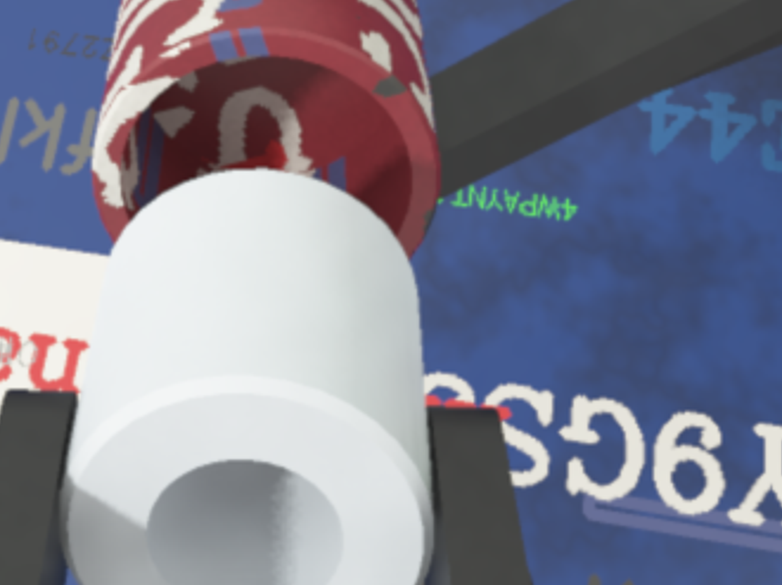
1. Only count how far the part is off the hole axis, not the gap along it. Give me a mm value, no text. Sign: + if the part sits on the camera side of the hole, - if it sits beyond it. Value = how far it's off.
-2.0
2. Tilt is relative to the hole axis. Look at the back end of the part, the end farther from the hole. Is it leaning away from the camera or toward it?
Toward it
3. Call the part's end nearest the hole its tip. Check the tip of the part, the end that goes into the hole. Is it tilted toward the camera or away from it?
Away from it
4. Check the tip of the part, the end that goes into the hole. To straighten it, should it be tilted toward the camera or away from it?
Toward the camera
